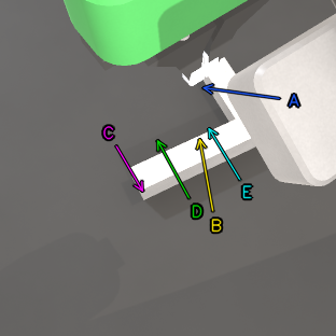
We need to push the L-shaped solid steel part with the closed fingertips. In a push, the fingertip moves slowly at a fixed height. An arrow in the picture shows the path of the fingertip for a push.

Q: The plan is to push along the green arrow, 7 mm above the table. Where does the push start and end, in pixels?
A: From (189, 198) to (157, 141)

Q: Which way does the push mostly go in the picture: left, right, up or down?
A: up

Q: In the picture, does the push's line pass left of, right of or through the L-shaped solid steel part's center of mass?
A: Left of it

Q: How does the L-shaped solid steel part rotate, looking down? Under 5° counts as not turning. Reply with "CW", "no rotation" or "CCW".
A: CW
